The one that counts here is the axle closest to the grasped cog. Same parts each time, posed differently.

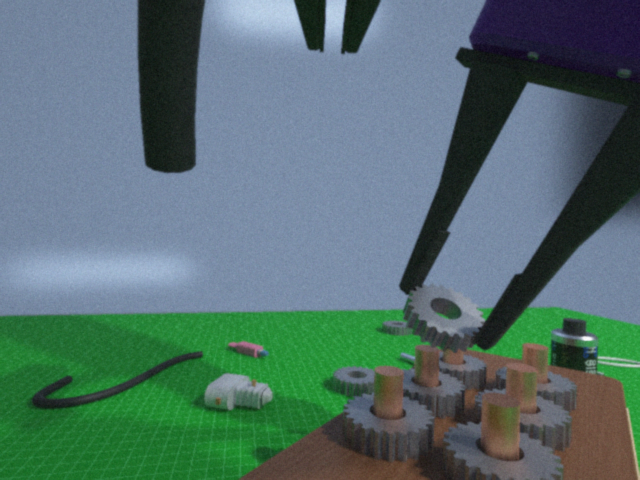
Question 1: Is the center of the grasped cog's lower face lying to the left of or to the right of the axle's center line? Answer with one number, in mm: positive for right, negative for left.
6.0
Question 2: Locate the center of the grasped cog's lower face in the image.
(439, 323)
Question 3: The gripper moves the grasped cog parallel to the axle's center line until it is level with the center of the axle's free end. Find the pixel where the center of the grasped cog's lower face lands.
(438, 350)

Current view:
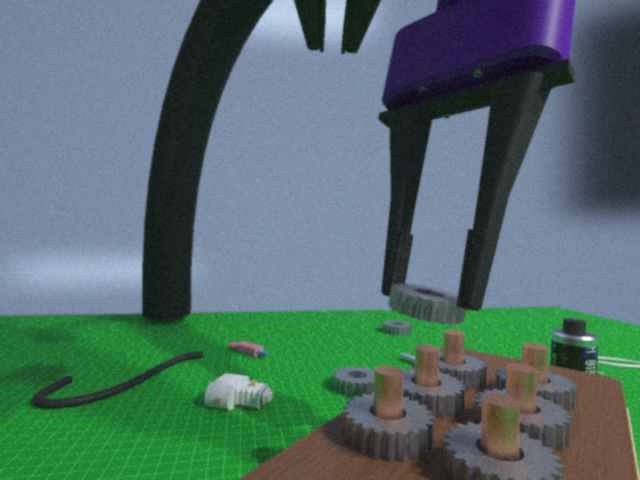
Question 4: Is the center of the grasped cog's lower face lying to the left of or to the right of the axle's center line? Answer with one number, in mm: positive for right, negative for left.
-1.5
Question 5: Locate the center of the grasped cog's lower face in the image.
(425, 312)
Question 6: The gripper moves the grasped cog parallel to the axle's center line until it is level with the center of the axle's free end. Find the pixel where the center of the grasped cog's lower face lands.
(424, 349)

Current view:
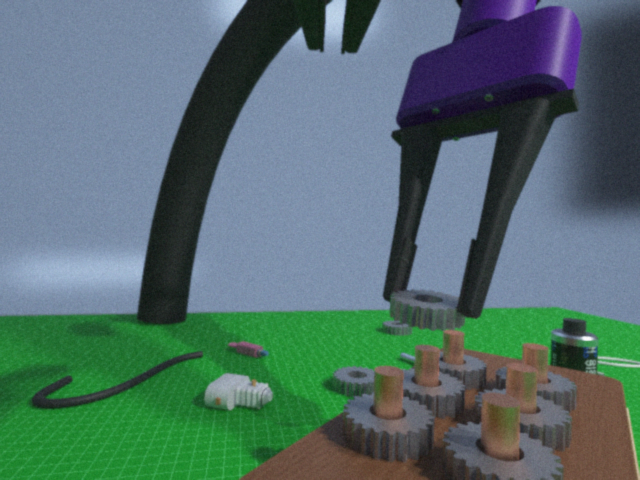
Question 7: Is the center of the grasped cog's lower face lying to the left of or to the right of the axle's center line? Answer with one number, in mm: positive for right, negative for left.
-1.0
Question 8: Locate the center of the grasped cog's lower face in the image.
(426, 317)
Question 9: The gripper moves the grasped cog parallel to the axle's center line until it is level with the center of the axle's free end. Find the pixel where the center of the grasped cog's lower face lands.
(425, 347)

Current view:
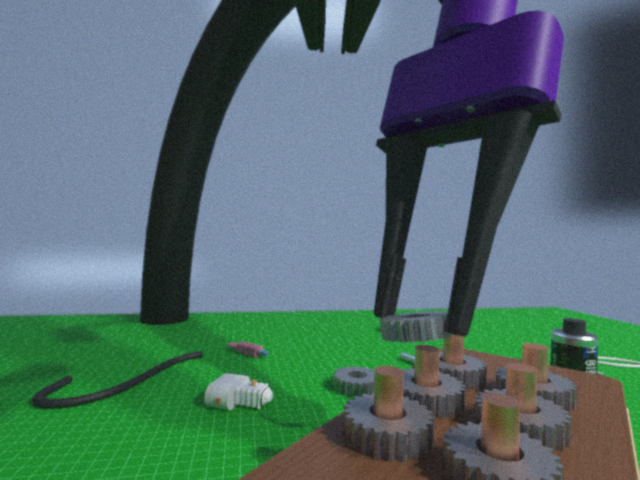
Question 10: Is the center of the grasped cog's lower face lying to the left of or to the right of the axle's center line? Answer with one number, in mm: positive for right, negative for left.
-5.1
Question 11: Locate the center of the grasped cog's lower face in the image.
(417, 335)
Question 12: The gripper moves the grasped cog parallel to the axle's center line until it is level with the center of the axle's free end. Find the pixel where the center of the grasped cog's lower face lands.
(417, 345)

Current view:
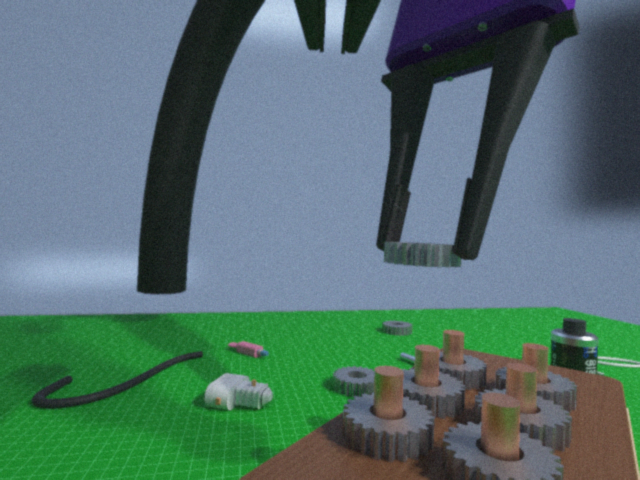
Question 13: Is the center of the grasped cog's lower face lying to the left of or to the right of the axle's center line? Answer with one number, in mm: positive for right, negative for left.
-4.1
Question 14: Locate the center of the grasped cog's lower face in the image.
(421, 263)
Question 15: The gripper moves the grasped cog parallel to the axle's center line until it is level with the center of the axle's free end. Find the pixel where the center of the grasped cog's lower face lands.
(419, 350)

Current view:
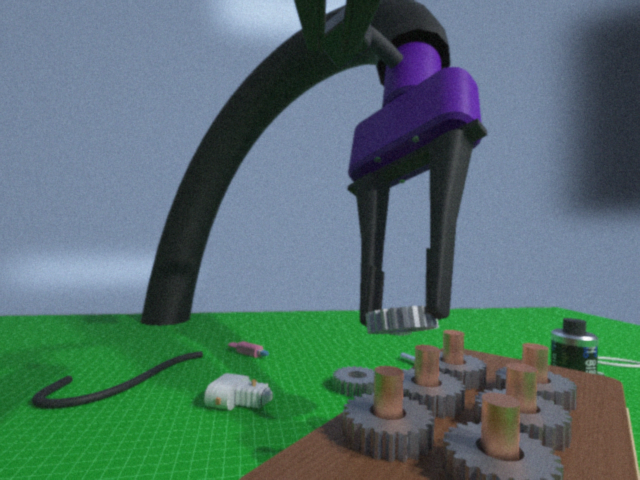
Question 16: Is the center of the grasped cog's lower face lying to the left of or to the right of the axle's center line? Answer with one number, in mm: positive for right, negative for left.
-13.8
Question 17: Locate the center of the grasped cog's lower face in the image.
(402, 330)
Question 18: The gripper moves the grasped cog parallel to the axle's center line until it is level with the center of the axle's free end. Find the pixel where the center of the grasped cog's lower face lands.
(402, 342)

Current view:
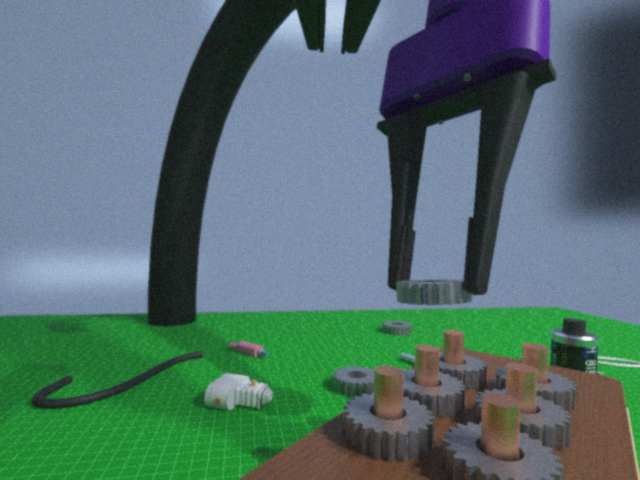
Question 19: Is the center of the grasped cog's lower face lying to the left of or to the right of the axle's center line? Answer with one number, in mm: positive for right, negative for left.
2.8
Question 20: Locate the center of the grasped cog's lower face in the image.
(433, 301)
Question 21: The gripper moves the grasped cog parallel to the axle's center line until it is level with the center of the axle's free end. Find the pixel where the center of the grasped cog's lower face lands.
(432, 346)

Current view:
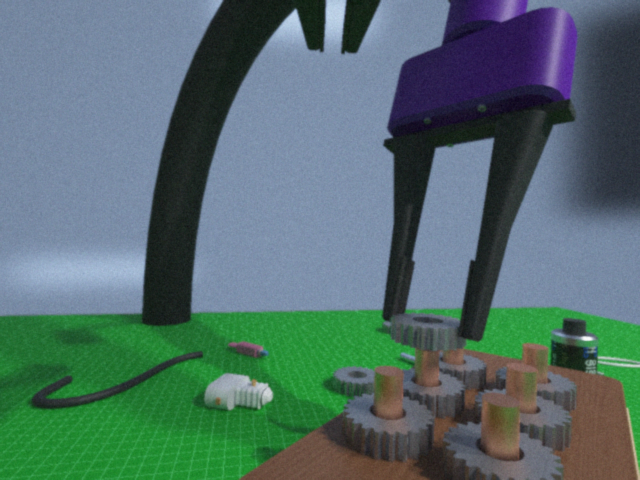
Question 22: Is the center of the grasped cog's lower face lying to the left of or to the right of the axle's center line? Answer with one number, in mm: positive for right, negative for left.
0.0
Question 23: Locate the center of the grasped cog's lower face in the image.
(427, 340)
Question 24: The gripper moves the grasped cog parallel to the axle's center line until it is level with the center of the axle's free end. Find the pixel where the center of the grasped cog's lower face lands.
(427, 348)
